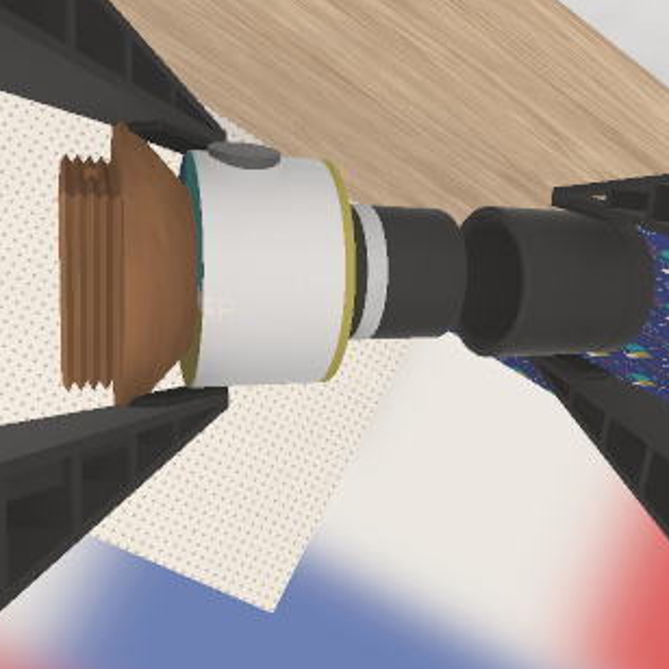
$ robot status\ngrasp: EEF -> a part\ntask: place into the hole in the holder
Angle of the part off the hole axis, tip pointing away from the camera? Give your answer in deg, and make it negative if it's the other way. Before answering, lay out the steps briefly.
Tip at (439, 273)
50 mm back along its center line: (202, 270)
If it were straight, that would be at (207, 270)
The difference has a component of 5.8 px away from the camera
At about 1.28 px/mm, that's 5.8 / 1.28 = 4.5 mm
Its back end leans asin(4.5 / 50) = 5° that way, so its tip points towards the camera
So: -5

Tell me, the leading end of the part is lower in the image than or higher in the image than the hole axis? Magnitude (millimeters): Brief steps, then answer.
Tip at (439, 273), hole at (483, 282)
Gap along the axis ≈ 12.1 mm
Pushed straight in, it lands at (486, 274)
Its miss has a component of 7.9 px up in the image
Scale that way ≈ 4.48 px/mm
Offset = 7.9 / 4.48 = 1.8 mm
So: Higher, 1.8 mm

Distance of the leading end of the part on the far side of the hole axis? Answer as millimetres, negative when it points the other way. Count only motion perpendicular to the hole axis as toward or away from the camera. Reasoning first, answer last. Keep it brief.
Tip at (439, 273), hole at (483, 282)
Gap along the axis ≈ 12.1 mm
Pushed straight in, it lands at (486, 274)
Its miss has a component of 3.5 px towards the camera
Scale that way ≈ 2.45 px/mm
Offset = 3.5 / 2.45 = 1.4 mm
So: -1.4

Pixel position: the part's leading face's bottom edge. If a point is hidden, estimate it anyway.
(438, 334)

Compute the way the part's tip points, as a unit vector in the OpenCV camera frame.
[0.92, -0.01, 0.39]
